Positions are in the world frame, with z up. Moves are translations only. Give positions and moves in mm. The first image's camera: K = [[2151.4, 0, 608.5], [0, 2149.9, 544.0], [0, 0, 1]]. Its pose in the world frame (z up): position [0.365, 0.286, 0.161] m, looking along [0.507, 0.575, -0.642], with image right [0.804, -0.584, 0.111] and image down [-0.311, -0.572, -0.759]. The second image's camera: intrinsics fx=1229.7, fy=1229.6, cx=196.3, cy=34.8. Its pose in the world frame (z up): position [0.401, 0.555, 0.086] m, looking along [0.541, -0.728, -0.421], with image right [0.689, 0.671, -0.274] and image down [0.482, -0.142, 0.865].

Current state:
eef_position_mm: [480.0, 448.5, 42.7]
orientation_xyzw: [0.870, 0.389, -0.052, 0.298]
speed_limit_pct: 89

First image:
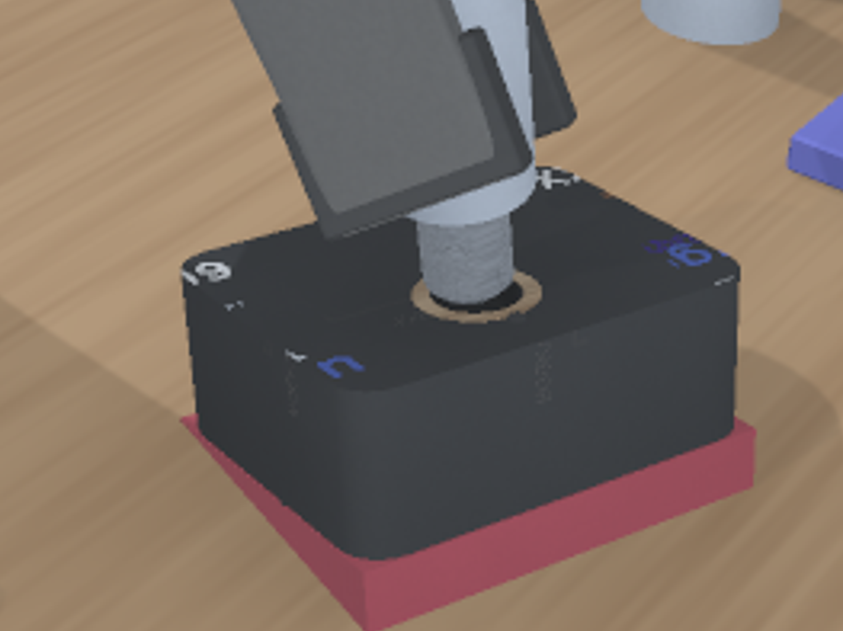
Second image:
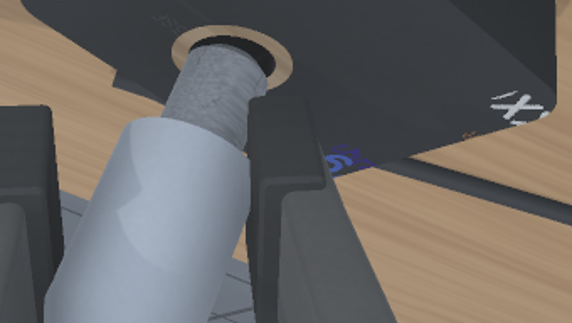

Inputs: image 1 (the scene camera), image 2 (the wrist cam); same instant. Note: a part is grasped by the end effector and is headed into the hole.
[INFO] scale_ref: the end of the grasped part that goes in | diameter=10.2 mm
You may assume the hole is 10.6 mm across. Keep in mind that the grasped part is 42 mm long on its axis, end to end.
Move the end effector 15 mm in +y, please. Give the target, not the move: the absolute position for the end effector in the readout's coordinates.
[480.0, 463.5, 42.7]

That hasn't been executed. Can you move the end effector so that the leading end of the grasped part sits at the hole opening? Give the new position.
[480.5, 447.7, 41.9]
